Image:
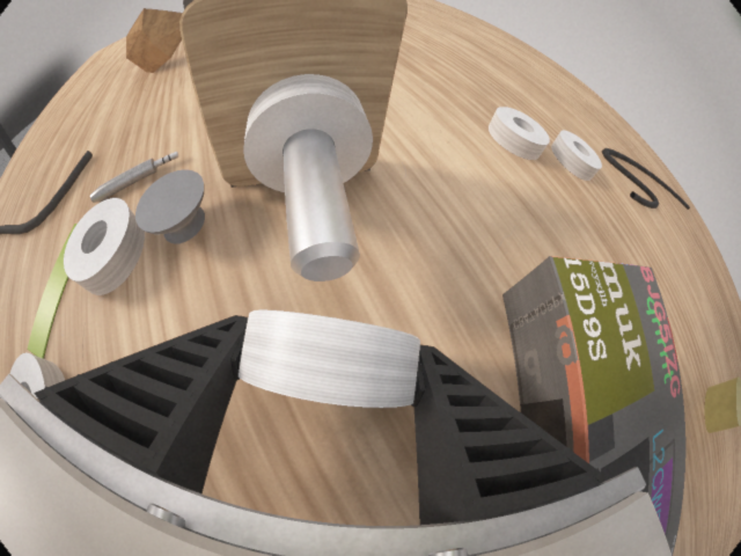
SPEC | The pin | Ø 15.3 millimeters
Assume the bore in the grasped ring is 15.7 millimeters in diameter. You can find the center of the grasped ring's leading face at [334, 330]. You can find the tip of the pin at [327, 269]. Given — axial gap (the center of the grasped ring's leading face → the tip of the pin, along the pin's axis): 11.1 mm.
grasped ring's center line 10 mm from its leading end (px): [328, 374]
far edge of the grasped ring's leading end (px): [339, 337]
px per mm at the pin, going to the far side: 2.2
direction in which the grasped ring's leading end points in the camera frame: [0.13, -0.94, 0.30]
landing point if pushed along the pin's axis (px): [326, 286]
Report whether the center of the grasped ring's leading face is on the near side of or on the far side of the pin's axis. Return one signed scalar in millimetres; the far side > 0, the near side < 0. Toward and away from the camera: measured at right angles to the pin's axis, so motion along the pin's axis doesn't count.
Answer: 8.4
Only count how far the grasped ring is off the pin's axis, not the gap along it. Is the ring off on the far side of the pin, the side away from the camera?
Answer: Yes
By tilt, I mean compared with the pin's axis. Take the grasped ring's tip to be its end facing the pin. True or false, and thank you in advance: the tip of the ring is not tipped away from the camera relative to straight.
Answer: True
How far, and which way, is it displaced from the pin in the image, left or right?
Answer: 0.8 mm left
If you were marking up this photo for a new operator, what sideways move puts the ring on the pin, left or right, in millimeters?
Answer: Right, 0.8 mm
